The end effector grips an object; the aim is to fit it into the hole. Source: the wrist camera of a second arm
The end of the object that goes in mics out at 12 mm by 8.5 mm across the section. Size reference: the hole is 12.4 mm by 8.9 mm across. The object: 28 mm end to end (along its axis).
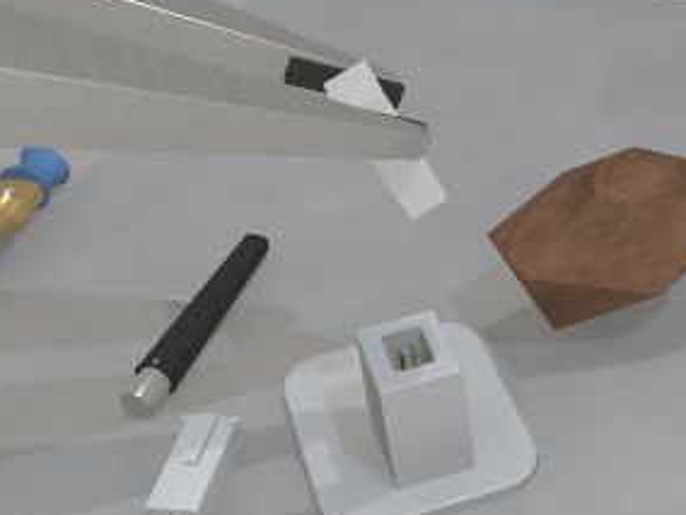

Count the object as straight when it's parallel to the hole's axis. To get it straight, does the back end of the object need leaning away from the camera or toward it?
Away from the camera
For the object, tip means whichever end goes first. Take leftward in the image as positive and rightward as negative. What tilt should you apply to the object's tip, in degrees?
21°
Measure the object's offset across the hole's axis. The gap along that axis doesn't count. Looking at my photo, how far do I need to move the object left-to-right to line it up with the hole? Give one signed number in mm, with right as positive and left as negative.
-7.4 mm
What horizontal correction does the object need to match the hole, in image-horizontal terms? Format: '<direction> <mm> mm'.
left 7.4 mm
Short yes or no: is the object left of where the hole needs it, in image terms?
No
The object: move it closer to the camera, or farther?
Closer
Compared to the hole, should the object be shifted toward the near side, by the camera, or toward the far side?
Toward the near side, 1.4 mm.
